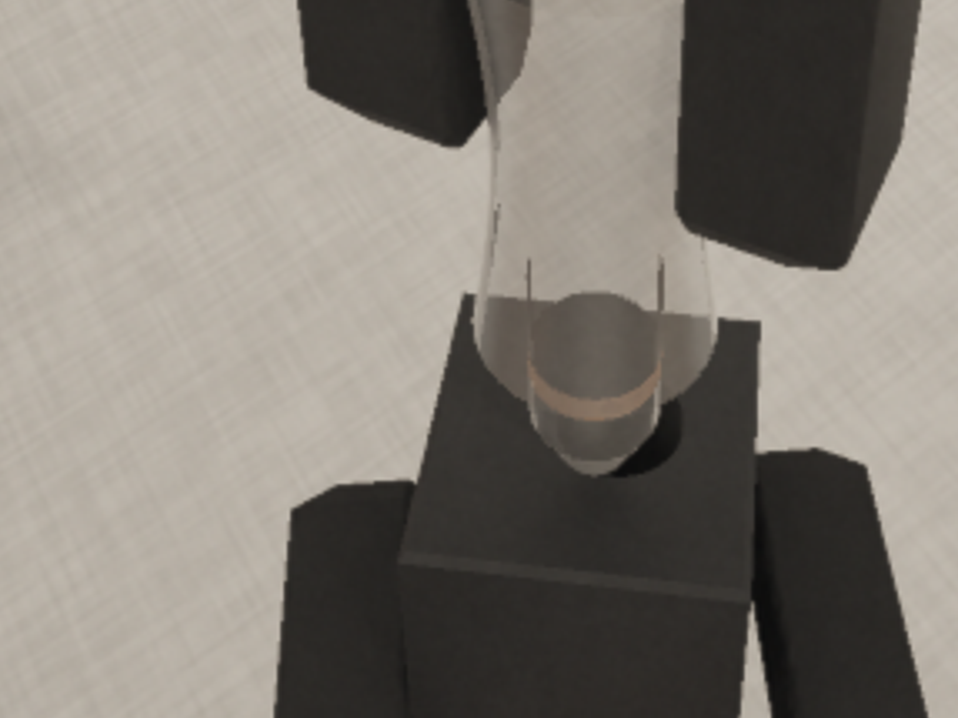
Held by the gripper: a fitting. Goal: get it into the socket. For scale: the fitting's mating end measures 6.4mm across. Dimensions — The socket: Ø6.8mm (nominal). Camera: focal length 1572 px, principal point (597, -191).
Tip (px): (594, 447)
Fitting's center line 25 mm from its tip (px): (597, 63)
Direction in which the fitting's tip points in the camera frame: [-0.01, 0.86, 0.51]
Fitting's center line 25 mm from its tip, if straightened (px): (597, 63)
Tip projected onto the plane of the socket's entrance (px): (593, 477)
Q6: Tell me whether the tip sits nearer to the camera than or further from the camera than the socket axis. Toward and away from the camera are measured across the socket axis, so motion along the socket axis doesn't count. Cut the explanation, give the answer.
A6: Nearer
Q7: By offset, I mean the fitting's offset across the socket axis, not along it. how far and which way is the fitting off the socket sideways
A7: 1.3 mm left
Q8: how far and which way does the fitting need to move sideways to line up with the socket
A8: 1.3 mm right
